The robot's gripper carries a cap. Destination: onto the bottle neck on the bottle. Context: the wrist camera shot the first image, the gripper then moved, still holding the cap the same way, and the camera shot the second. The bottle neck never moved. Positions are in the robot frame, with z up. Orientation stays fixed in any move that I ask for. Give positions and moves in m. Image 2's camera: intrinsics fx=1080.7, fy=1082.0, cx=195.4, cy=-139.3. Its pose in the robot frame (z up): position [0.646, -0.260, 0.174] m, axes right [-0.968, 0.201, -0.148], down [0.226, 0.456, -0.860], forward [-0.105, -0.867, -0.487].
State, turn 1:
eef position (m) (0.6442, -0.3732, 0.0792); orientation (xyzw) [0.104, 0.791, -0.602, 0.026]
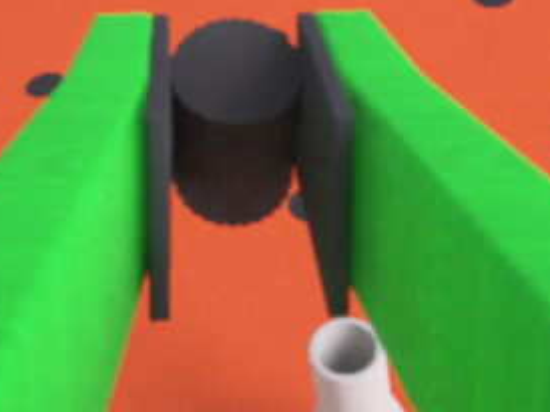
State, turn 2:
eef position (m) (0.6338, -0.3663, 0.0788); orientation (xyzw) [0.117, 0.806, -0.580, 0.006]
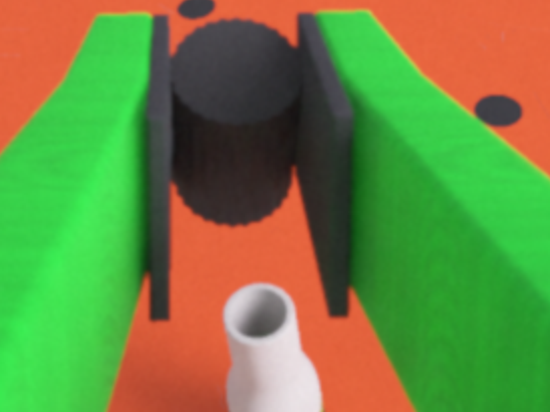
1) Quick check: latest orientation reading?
[0.117, 0.806, -0.580, 0.006]
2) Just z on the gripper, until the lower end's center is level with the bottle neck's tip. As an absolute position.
(0.6338, -0.3663, 0.0469)
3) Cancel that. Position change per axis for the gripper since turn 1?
(-0.0104, 0.0069, -0.0004)
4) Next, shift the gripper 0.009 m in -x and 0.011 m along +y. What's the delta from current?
(-0.0090, 0.0110, 0.0000)
